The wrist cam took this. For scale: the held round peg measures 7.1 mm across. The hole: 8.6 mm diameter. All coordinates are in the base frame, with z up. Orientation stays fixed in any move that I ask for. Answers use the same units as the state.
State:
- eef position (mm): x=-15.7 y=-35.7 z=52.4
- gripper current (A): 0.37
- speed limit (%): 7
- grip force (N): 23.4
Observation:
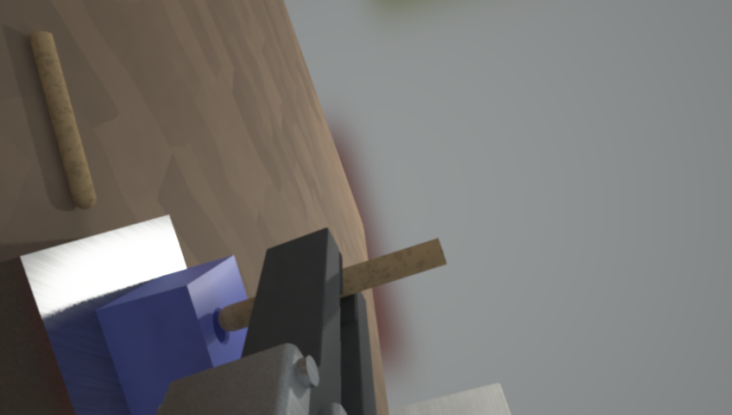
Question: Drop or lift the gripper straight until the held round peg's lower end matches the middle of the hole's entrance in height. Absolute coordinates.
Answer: x=-15.7 y=-35.7 z=52.2
